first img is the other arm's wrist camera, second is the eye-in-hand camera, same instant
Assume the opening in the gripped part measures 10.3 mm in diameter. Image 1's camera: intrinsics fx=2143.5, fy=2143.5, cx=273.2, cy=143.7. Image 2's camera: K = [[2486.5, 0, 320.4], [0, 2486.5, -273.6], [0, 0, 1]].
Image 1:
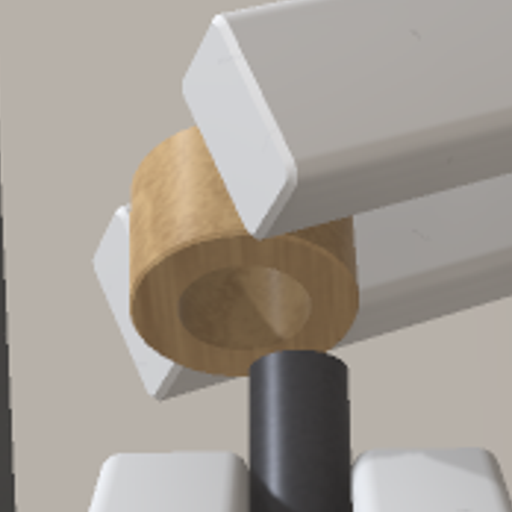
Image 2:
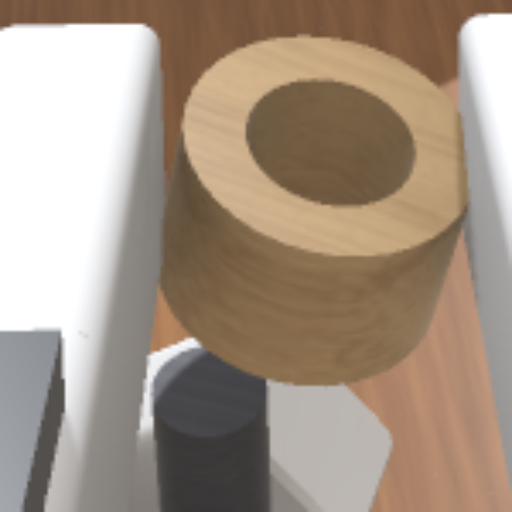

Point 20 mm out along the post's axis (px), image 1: (294, 140)
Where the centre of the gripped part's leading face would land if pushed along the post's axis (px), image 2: (298, 358)
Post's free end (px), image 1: (298, 372)
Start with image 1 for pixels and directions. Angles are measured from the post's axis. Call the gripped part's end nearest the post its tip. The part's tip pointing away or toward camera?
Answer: toward
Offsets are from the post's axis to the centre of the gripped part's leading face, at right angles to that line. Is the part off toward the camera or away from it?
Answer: away
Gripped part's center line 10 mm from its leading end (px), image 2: (325, 161)
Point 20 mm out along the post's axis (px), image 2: (196, 158)
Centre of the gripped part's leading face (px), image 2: (296, 273)
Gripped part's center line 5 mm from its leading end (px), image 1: (242, 259)
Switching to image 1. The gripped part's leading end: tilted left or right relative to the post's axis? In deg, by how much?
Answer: Right, 1 degree
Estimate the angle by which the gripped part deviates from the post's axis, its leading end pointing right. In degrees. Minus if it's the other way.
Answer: 1
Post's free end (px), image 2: (209, 390)
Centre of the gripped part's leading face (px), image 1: (244, 308)
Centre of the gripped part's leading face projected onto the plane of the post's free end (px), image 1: (244, 400)
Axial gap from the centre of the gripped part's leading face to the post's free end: 7.7 mm
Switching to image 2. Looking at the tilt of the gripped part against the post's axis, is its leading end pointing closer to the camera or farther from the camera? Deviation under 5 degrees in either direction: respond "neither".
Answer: neither
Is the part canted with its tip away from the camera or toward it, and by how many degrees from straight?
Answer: Tip away from the camera, 2°
